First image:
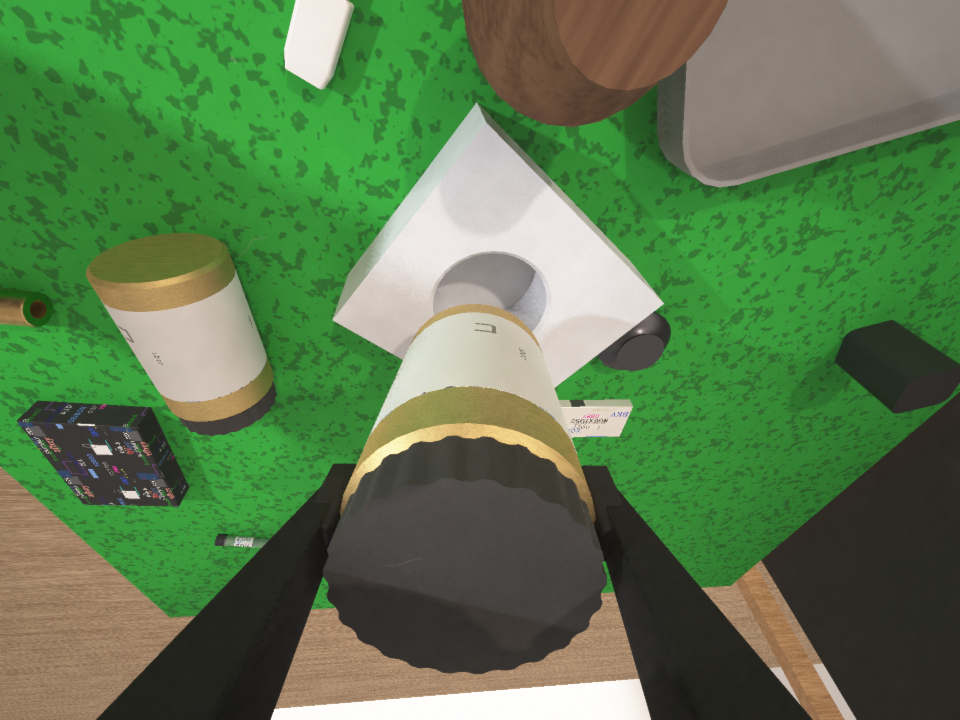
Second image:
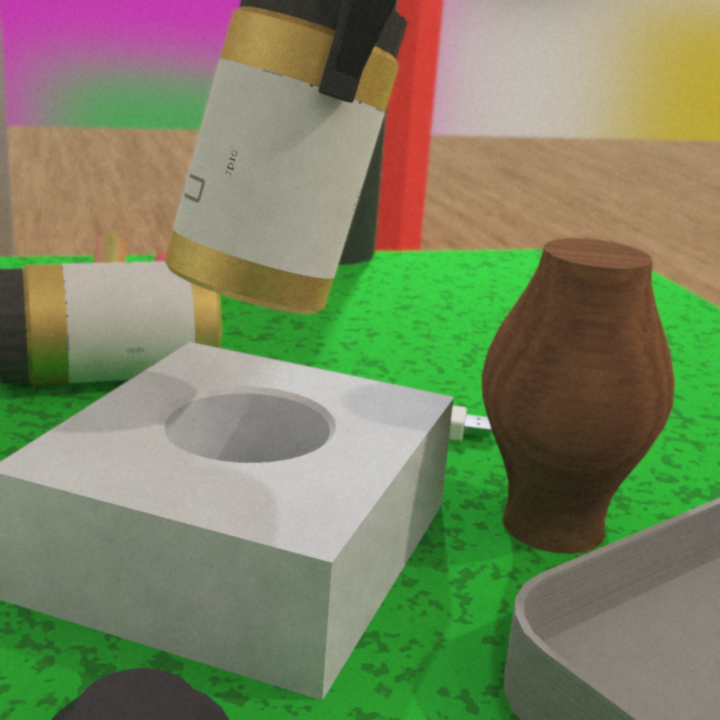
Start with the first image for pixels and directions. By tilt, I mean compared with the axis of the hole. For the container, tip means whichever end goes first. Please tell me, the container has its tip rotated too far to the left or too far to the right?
Too far to the right.

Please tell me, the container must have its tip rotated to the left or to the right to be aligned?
To the left.

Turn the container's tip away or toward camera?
toward

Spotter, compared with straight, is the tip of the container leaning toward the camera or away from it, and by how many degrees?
Away from the camera, 17°

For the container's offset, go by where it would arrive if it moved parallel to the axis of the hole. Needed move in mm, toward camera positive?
-1.6 mm

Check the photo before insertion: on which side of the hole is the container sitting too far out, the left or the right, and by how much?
The left, 10.9 mm

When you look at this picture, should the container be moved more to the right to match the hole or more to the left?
right

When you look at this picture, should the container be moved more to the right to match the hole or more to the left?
right
